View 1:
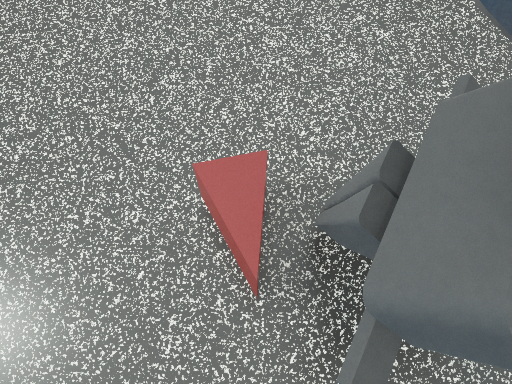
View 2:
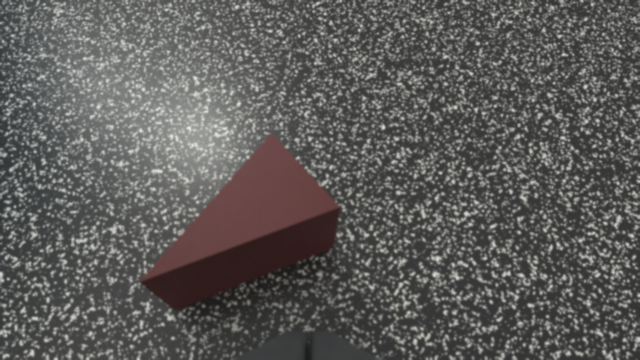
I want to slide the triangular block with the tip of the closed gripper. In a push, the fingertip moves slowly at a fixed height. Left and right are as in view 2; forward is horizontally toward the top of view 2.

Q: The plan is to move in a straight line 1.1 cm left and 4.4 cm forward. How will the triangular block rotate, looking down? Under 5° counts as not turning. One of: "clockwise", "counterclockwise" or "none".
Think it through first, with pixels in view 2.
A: The push goes from (308, 359) to (276, 219).
In view 2, it goes mostly up.
The center of mass is at (260, 225). Projected to the push's height, it's at (261, 231).
The push's line passes right of the center of mass.
Pushing up, right of the center of mass, turns it counterclockwise.
Answer: counterclockwise
